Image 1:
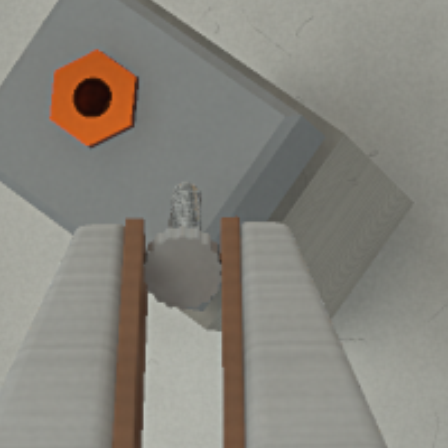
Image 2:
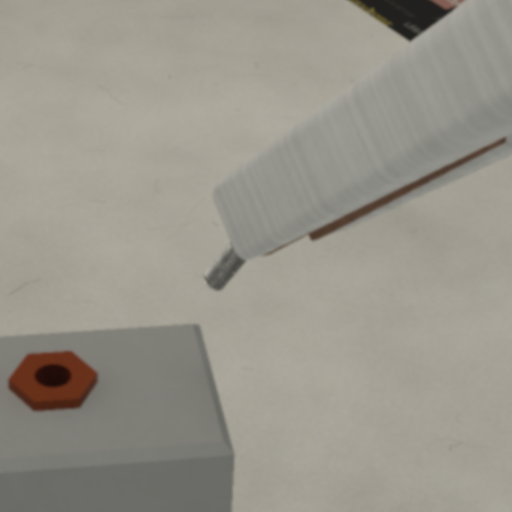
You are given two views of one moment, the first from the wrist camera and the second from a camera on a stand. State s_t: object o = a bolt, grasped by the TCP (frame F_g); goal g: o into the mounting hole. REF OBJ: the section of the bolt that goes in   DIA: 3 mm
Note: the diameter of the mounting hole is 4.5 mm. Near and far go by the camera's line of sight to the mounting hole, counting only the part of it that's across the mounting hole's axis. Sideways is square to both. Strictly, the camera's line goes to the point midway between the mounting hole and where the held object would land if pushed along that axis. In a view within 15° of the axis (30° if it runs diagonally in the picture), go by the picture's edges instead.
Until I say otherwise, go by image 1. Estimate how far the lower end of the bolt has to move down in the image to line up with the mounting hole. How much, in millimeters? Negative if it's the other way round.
-4.6

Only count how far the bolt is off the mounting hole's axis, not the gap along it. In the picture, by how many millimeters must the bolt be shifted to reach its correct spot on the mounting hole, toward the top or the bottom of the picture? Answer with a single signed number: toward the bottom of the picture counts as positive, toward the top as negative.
-4.6 mm

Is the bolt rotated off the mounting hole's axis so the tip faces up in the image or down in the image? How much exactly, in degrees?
Up, 19°

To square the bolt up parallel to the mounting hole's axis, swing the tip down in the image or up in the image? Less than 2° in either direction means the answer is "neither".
Down

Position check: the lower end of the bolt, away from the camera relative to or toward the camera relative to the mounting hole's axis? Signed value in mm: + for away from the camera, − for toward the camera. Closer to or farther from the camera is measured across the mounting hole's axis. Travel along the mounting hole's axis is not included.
-18.0

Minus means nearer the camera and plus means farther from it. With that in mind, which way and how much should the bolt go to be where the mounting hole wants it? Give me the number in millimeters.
+18.0 mm

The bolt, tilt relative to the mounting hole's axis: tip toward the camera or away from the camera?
Away

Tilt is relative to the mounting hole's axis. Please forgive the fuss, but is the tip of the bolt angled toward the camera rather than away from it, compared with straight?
No
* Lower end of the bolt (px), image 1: (186, 195)
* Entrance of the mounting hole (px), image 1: (92, 97)
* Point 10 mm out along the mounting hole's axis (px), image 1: (63, 81)
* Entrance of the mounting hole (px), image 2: (53, 375)
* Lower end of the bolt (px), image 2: (212, 281)
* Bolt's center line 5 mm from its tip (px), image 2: (234, 255)
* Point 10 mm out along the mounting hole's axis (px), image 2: (53, 306)
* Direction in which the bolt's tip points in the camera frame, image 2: [-0.49, 0.67, 0.56]
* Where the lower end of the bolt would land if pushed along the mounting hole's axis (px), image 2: (208, 375)
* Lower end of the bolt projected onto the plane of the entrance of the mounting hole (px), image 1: (216, 208)

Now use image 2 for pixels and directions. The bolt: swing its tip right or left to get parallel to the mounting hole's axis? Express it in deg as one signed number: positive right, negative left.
28

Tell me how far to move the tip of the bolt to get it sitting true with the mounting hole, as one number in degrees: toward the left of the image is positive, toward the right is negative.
-28°

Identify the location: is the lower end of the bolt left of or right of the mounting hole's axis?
Right

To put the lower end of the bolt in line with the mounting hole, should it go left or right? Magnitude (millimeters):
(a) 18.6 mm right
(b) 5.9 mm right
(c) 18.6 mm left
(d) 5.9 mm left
c
